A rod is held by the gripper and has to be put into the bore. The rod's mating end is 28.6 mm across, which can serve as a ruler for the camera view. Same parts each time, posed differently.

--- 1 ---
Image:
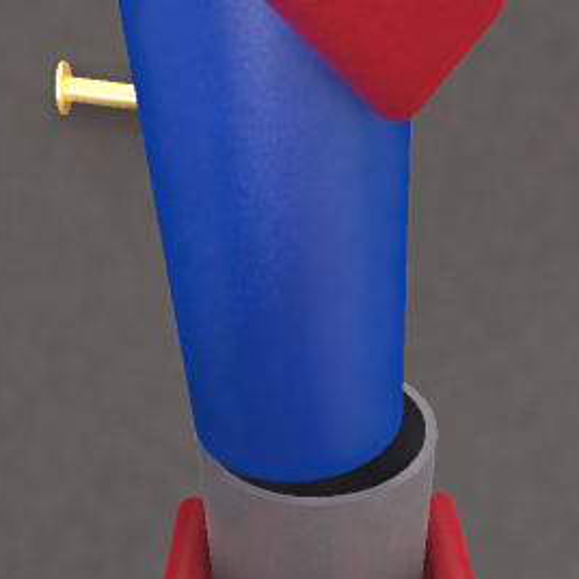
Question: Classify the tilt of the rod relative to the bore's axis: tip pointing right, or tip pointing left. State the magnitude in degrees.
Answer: Right, 2 degrees
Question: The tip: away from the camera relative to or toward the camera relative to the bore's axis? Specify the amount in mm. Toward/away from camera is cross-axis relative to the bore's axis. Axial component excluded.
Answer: Away, 2 mm
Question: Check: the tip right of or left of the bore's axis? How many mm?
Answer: Left, 2 mm
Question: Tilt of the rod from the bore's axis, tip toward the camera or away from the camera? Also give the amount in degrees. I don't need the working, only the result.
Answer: Away, 2 degrees
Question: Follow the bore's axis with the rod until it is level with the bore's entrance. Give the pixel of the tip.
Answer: (298,416)
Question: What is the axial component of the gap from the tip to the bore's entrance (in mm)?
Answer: 1 mm

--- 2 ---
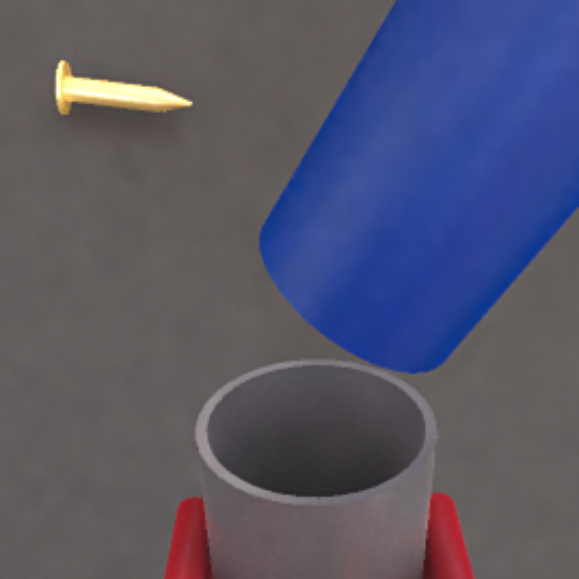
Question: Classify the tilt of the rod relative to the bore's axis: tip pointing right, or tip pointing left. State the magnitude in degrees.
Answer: Left, 31 degrees
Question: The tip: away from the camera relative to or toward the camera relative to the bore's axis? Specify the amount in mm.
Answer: Away, 5 mm
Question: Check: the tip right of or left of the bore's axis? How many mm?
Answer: Right, 5 mm
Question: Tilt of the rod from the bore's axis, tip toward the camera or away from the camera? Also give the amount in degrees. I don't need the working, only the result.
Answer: Away, 5 degrees
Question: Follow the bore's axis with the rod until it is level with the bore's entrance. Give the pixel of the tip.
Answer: (355,403)
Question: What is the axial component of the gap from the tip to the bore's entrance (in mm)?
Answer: 18 mm
